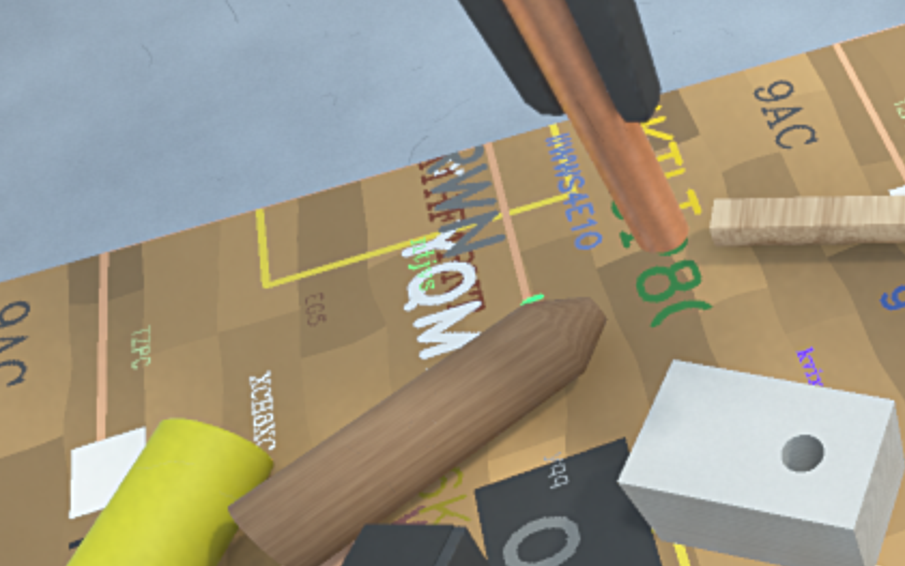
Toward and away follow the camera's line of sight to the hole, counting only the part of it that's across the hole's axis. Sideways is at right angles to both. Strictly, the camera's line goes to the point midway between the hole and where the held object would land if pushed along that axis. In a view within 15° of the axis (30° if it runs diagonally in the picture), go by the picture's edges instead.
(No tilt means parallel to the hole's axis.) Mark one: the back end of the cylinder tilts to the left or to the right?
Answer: left

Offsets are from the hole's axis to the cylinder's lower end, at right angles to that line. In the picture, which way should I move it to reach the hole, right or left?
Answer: right

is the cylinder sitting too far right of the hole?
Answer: no

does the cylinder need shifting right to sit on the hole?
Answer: yes
